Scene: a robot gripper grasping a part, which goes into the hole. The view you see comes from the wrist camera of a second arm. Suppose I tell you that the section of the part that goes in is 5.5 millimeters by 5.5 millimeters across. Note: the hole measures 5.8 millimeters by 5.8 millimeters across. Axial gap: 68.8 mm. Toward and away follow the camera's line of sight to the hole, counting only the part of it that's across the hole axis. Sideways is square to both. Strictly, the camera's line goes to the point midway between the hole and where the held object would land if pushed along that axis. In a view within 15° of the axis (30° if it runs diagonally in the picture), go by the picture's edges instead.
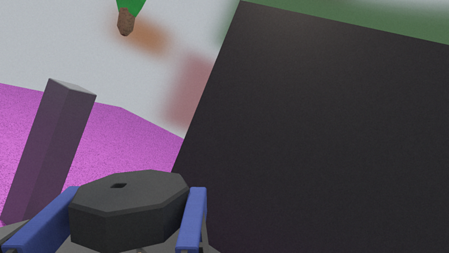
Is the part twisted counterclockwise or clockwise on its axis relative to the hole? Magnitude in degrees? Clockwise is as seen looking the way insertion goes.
Can't tell exactly from this view: probably between 38° clockwise and 2° clockwise. I'd look again from closer, or from another side.
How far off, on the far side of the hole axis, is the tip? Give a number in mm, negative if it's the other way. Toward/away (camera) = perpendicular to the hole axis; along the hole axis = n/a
3
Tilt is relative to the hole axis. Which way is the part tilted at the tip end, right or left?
Left
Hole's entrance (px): [118, 185]
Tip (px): [123, 35]
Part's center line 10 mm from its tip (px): [127, 13]
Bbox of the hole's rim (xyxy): [109, 183, 127, 187]
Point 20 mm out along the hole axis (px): [116, 143]
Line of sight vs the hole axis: 70°
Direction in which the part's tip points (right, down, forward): [-0.16, 0.99, -0.01]
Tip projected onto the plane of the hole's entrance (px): [130, 181]
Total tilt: 12°
